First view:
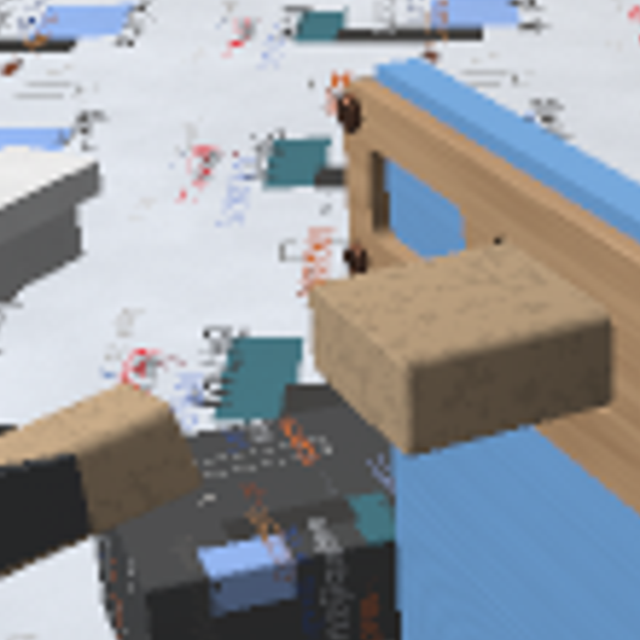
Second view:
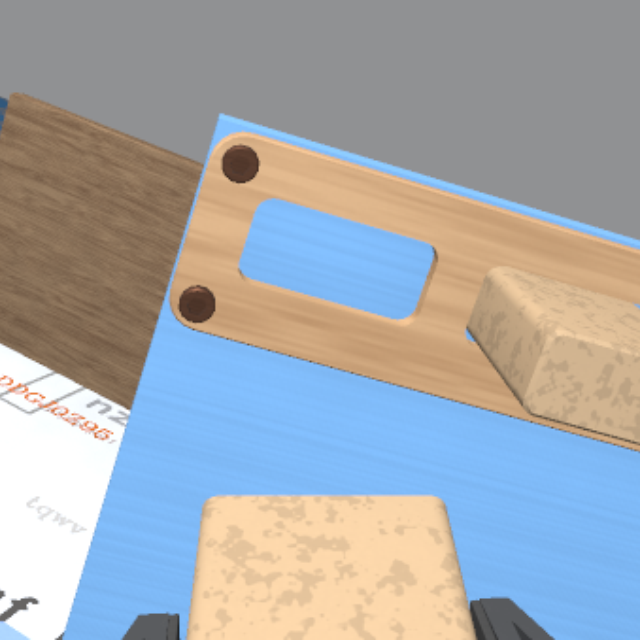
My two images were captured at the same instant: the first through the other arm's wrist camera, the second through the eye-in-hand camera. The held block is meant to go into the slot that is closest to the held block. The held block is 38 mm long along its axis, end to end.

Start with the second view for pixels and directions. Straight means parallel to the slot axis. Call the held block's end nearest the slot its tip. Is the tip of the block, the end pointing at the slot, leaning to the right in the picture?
Yes
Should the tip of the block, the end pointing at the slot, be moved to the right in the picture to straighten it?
No
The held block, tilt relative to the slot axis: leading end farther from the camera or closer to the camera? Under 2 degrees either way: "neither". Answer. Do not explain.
Closer
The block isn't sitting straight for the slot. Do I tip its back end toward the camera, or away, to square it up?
Toward
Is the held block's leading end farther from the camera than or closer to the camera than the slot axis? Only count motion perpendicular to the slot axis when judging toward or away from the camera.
Farther
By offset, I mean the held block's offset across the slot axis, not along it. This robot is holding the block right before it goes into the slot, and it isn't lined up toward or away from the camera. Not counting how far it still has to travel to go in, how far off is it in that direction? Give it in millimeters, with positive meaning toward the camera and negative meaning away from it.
-22.6 mm
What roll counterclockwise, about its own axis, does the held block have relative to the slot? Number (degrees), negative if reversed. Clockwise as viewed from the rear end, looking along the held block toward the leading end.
18
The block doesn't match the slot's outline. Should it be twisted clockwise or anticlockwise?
clockwise
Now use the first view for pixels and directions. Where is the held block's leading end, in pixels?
(164, 431)
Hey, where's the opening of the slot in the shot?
(415, 224)
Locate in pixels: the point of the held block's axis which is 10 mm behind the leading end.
(107, 456)
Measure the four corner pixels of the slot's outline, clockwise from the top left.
(367, 144), (463, 209), (465, 309), (372, 237)
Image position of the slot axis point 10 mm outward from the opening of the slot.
(360, 235)
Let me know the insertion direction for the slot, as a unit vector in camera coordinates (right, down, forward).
[0.89, -0.23, 0.40]
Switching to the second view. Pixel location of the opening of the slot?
(338, 263)
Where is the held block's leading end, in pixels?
(323, 534)
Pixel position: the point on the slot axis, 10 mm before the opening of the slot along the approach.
(345, 279)
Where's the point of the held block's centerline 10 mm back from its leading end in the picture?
(326, 592)
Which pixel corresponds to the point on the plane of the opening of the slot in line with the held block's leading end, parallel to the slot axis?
(298, 391)
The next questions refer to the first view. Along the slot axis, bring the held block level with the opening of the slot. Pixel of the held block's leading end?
(421, 368)
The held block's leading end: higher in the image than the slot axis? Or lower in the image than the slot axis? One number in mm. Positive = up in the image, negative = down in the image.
-23.9
